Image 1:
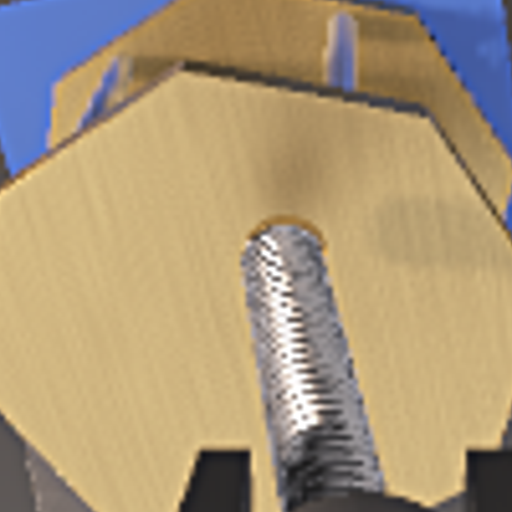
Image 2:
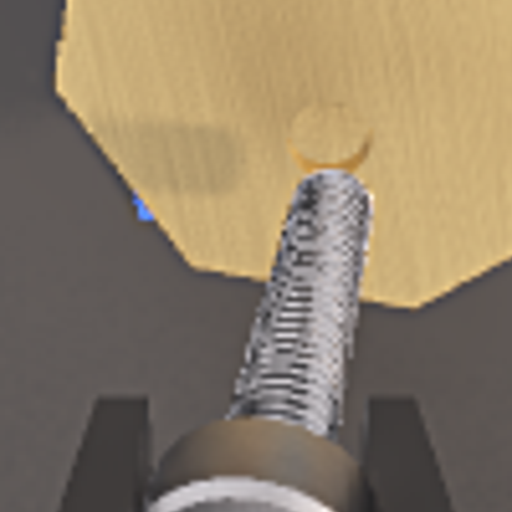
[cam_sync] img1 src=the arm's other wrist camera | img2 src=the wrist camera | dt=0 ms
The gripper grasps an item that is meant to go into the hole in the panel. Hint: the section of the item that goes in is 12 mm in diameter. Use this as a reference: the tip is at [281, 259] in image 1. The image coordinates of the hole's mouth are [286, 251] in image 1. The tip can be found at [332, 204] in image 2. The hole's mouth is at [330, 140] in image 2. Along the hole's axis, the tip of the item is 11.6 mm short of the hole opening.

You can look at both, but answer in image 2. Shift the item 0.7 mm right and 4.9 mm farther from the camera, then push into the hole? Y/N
No. That move goes the wrong way. Swing the item's back end 9 degrees right, pivoting on its tip. Move the item 0.7 mm right and 4.9 mm closer to the camera. Then slide it straight in.

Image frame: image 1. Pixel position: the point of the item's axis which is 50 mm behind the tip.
[327, 470]

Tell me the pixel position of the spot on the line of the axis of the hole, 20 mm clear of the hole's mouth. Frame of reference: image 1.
[279, 319]

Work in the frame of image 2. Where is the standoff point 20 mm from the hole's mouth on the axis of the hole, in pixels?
[337, 198]

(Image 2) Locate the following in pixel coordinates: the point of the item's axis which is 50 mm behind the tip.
[287, 404]

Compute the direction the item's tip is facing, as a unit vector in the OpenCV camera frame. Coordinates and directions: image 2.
[0.15, -0.54, 0.83]

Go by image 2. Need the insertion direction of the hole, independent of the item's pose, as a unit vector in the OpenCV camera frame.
[0.00, -0.54, 0.84]

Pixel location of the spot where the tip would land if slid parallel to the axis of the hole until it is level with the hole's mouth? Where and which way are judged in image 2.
[328, 170]

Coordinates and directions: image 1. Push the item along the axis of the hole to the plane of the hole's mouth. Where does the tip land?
[285, 222]

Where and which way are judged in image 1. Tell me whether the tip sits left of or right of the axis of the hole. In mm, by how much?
Left, 0.5 mm
